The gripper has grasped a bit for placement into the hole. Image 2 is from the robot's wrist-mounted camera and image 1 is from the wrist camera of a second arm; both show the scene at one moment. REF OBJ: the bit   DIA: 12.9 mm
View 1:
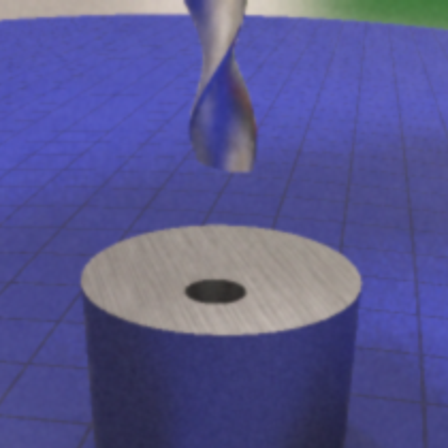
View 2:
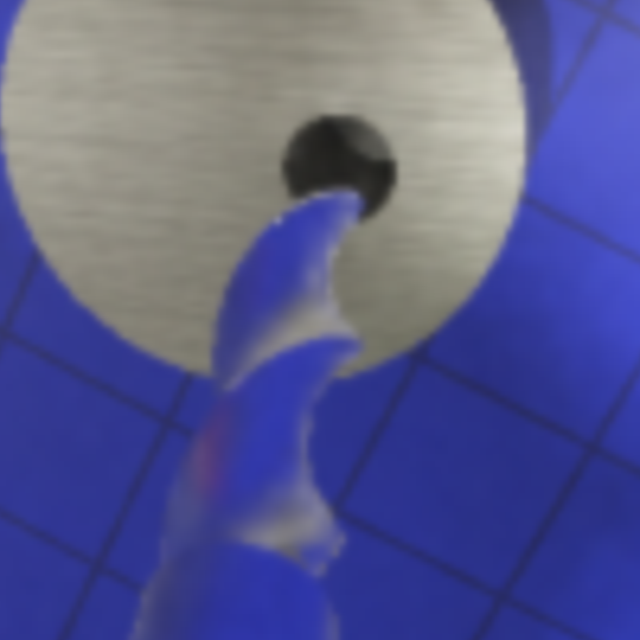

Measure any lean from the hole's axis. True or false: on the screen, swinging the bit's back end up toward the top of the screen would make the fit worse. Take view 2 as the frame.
False
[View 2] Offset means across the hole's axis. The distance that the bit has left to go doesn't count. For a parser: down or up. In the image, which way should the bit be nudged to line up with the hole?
down
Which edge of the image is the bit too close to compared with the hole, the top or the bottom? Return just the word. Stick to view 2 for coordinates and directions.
top
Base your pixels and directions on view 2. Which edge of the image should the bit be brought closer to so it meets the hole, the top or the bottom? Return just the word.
bottom
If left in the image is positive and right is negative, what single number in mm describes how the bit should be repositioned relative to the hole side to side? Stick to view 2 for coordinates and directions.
+2.3 mm
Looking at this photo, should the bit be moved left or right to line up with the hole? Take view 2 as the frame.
It should be moved left.
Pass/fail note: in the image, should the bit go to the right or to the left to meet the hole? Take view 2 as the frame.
To the left
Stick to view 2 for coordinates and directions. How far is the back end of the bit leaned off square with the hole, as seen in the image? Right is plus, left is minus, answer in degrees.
8°
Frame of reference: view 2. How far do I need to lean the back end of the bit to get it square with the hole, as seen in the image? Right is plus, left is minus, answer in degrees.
-8°
